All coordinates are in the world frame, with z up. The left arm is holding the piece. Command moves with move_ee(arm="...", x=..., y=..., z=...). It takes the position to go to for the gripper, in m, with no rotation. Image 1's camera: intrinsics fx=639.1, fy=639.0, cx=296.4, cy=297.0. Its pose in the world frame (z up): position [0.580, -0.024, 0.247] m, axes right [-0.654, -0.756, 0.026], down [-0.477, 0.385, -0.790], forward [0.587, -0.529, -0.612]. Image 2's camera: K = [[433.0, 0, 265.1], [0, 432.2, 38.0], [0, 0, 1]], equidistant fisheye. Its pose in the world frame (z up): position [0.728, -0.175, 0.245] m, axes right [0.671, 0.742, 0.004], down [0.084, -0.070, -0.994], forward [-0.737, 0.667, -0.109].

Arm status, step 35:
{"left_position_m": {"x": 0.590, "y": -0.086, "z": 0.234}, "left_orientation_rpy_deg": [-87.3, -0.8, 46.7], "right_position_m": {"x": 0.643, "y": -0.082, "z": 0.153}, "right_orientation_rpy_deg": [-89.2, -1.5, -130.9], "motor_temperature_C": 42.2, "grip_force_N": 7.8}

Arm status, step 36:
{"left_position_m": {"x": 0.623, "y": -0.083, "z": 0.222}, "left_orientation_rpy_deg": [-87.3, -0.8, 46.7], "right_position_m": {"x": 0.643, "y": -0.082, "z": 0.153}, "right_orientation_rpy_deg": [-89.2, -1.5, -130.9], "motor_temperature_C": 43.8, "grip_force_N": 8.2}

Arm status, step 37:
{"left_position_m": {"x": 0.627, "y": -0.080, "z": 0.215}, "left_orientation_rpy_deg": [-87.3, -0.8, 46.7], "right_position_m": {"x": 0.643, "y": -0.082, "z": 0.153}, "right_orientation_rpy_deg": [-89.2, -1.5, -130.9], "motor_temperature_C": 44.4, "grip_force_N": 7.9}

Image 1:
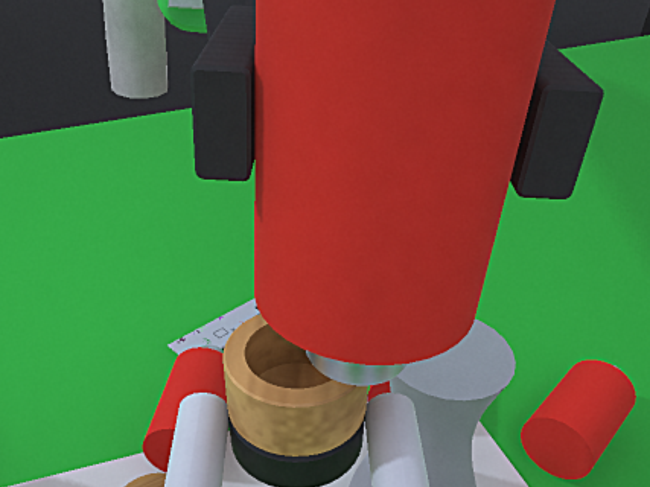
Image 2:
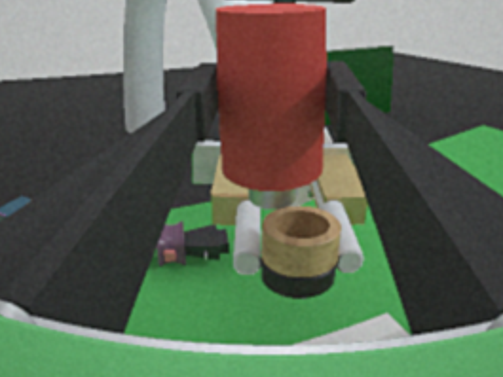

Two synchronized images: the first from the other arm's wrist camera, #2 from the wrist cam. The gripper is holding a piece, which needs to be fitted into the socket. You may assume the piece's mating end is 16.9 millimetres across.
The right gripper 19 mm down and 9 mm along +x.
move_ee(arm="right", x=0.652, y=-0.082, z=0.134)
